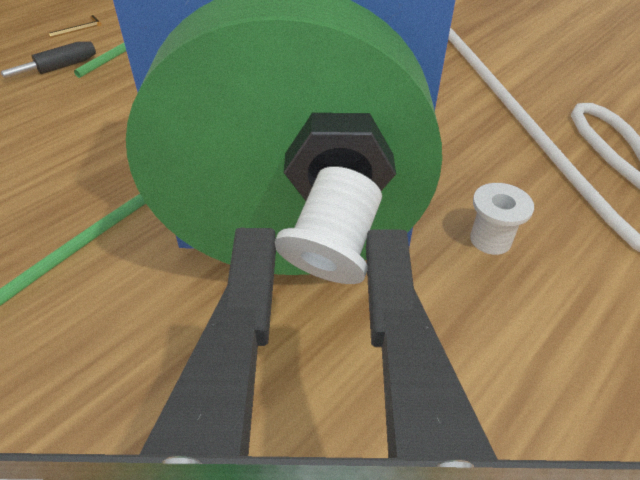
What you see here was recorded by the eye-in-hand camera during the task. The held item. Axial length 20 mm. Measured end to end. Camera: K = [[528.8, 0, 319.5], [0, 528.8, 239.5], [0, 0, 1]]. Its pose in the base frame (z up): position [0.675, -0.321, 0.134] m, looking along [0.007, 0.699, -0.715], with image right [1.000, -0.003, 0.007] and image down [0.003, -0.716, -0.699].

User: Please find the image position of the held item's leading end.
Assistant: [349, 187]
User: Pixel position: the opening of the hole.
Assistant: [339, 174]
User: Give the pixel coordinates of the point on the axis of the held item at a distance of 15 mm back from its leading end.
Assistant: [326, 243]
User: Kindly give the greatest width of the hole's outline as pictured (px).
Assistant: 65 px
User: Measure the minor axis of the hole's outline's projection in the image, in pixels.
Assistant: 51 px
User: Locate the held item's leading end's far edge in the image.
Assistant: [353, 204]
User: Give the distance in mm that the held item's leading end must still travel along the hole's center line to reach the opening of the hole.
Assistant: 13.8 mm
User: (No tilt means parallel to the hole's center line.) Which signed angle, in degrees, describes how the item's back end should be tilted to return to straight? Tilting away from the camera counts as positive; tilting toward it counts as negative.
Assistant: -20°
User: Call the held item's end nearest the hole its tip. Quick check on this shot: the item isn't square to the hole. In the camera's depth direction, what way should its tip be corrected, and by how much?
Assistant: Away from the camera, 20°
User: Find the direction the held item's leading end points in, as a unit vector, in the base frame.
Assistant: [0.36, 0.87, 0.34]
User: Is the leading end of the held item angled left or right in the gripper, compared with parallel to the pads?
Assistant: Right
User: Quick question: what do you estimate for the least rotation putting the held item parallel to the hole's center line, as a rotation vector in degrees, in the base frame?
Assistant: [-21, 0, 21]
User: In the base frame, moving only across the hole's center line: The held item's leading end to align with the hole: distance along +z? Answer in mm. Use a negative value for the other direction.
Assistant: -7.3
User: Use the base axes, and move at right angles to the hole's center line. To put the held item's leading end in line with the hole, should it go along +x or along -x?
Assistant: -x
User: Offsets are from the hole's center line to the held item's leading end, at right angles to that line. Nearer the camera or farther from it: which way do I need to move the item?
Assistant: Farther from it.
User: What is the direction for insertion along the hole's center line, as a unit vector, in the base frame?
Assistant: [0.01, 1.00, 0.00]
